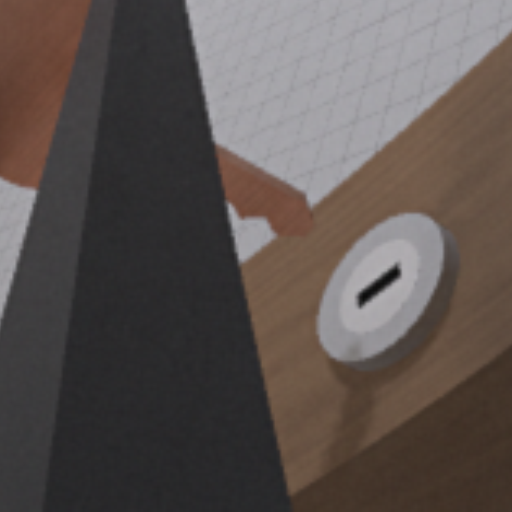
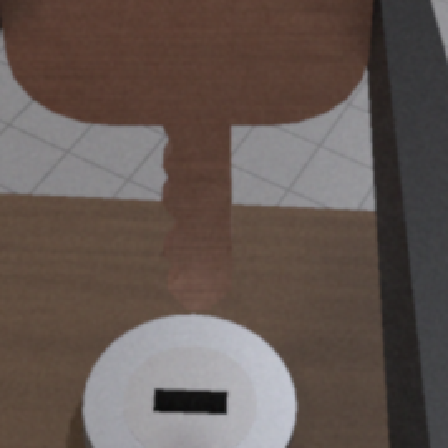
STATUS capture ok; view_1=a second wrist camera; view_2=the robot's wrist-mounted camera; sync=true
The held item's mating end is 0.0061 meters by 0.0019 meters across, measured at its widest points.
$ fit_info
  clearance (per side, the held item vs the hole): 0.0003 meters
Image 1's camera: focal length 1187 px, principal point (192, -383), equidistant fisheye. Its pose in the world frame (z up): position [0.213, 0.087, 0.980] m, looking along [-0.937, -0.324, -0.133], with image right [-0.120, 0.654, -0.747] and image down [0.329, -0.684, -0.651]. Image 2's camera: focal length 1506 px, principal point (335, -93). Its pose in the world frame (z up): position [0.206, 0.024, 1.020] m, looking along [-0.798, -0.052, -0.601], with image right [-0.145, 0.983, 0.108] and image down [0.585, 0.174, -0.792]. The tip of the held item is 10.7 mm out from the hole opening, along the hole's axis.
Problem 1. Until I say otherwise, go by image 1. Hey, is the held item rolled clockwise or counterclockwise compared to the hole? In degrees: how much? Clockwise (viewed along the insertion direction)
0 deg
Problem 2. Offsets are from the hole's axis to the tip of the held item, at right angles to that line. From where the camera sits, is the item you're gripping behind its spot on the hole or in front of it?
Behind
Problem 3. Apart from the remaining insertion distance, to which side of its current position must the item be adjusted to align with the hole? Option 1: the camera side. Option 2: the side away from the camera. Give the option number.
1
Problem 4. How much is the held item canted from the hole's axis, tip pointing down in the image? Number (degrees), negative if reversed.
-4
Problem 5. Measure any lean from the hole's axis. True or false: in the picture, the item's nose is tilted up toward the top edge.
True
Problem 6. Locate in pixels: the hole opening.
(378, 286)
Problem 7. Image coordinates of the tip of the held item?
(308, 226)
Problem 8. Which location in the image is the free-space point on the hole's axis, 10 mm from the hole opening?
(315, 246)
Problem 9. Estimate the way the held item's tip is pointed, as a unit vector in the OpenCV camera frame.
[0.79, 0.59, 0.15]
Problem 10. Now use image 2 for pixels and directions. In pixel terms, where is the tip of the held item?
(198, 301)
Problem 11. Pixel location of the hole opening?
(190, 401)
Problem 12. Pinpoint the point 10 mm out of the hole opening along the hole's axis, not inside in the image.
(196, 333)
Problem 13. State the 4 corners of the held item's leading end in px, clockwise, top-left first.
(188, 292), (208, 292), (208, 310), (187, 310)
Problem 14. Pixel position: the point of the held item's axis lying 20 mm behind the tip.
(192, 146)
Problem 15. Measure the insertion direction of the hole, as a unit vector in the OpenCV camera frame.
[-0.11, 0.79, 0.60]
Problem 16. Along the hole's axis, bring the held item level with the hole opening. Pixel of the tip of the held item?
(191, 375)
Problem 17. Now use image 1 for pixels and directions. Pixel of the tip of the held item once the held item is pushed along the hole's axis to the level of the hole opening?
(375, 269)
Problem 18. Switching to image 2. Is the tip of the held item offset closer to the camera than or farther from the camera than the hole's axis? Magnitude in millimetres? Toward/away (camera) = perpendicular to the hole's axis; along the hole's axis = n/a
2.9 mm farther
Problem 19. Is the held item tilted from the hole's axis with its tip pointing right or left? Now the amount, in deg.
4 deg right
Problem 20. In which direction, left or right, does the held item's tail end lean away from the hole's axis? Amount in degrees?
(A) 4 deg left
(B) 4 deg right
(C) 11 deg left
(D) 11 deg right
A
